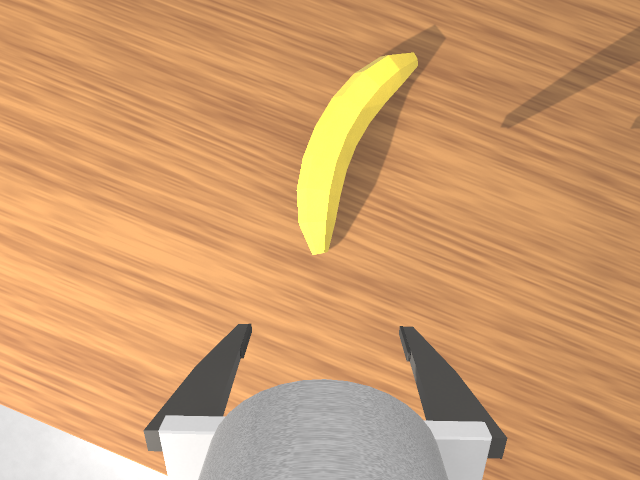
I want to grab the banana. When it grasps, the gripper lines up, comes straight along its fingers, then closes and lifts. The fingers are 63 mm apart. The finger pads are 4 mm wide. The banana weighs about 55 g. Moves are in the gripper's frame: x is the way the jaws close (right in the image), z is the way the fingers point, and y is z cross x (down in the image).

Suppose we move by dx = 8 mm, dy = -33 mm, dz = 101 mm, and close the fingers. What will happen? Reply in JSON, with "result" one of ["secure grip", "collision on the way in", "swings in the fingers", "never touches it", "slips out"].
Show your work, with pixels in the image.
Open fingertips: (290, 191) and (389, 192)
Their height above the table: 4 mm
Way in: clear.
The fingers overlap it by 20 mm from their tips.
Width at the pads: 27 mm
Once gripped, the pads press on it head-on.
Weight: about 55 g
Center of mass: (343, 140)
The pads can hold that.
Answer: {"result": "secure grip"}
